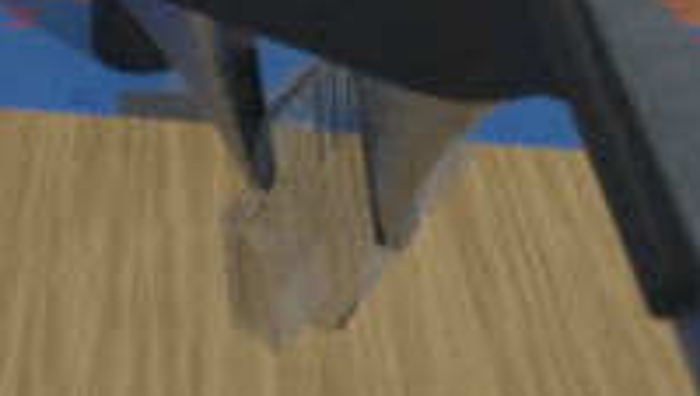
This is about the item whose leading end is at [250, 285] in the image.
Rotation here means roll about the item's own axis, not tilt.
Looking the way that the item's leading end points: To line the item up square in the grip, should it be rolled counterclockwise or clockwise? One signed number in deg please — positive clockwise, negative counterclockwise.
+5
